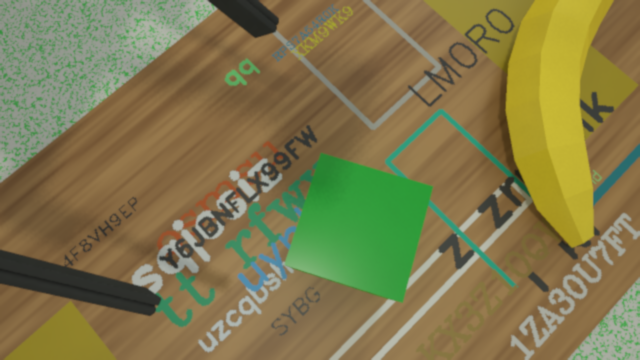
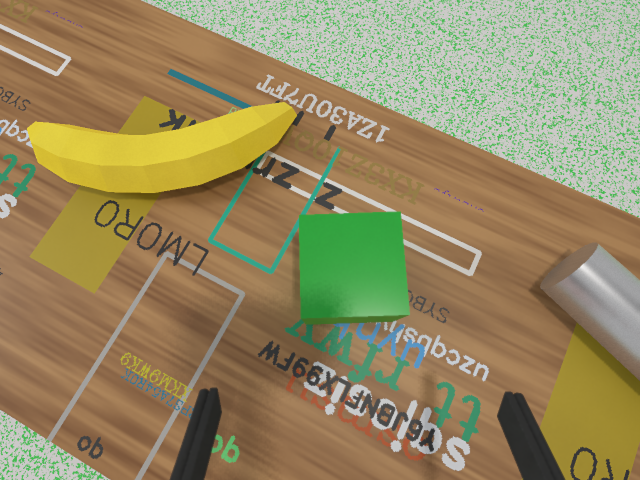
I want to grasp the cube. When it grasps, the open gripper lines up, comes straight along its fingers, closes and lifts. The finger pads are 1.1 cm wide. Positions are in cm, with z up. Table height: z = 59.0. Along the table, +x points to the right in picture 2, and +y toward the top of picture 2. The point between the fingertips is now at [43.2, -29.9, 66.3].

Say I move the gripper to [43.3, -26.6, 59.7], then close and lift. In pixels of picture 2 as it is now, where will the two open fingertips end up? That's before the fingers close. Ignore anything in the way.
[261, 309] and [436, 311]

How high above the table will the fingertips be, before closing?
0.7 cm

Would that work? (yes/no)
yes

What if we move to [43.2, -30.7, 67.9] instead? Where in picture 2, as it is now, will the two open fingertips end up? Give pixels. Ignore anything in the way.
[202, 439] and [529, 444]
